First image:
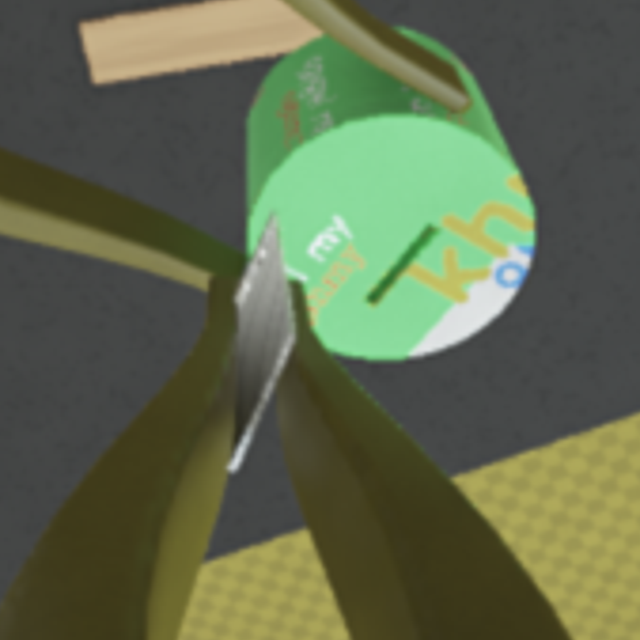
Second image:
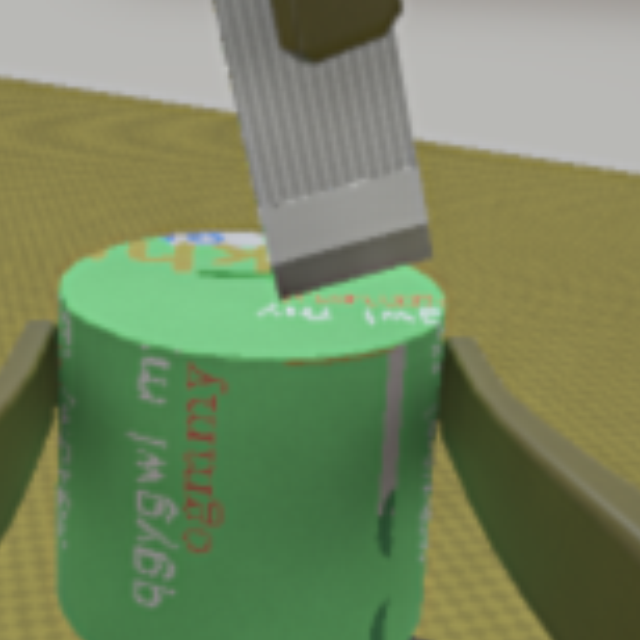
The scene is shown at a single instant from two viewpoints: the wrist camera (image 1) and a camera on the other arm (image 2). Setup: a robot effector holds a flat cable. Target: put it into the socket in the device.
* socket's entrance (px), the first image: (401, 266)
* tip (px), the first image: (254, 257)
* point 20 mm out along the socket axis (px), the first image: (419, 344)
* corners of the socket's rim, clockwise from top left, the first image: (429, 224), (439, 230), (374, 306), (363, 300)
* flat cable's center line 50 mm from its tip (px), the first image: (262, 396)
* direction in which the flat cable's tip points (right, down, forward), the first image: [0.03, -0.15, 0.99]
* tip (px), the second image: (355, 277)
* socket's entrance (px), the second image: (270, 276)
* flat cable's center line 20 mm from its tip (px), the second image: (319, 89)
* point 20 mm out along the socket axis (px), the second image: (278, 111)
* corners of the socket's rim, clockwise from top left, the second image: (199, 270), (341, 276), (343, 281), (199, 276)
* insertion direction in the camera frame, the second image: [-0.04, 0.98, 0.19]
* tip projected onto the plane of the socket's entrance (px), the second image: (350, 349)
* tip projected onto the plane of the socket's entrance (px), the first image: (253, 230)

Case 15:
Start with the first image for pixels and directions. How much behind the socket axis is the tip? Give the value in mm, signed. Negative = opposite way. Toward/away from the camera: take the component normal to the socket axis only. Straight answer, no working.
-9.5

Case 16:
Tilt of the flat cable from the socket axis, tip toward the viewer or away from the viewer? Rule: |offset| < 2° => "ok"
away

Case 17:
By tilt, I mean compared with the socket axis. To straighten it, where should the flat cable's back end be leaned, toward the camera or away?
It should be leaned away from the camera.

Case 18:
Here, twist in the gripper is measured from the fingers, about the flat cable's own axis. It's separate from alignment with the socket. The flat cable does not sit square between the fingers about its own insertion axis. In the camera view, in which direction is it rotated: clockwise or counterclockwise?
Clockwise

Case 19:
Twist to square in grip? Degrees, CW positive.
-21.3°

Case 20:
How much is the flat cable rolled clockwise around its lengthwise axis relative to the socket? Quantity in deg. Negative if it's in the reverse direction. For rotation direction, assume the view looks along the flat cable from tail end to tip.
-10.3

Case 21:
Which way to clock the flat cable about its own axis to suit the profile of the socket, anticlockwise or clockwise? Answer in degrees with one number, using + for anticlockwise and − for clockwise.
-10.3

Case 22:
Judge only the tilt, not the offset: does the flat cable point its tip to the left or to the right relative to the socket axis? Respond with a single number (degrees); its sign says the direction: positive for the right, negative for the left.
-2.7
